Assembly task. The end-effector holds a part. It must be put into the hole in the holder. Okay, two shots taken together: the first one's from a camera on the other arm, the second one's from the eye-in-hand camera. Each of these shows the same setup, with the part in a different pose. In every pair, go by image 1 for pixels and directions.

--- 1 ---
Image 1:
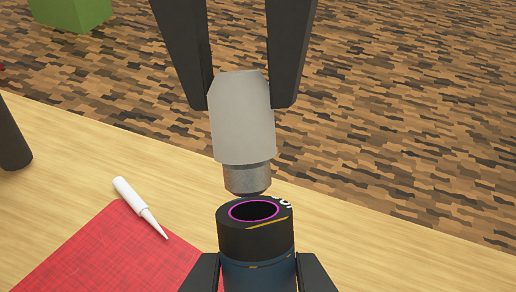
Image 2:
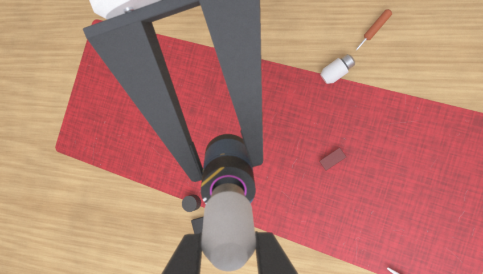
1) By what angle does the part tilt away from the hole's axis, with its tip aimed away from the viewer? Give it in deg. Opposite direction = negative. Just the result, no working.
0
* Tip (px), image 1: (248, 190)
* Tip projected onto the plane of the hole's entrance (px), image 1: (250, 214)
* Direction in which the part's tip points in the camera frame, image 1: [0.08, 0.96, 0.26]

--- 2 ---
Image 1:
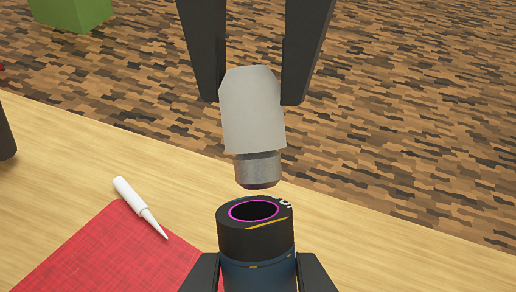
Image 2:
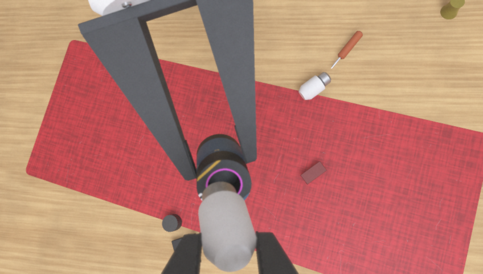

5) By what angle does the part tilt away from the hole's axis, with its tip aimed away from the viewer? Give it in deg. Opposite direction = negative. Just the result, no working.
-9
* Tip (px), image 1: (259, 185)
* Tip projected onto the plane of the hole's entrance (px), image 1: (261, 212)
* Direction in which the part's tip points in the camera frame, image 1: [0.10, 0.99, 0.10]
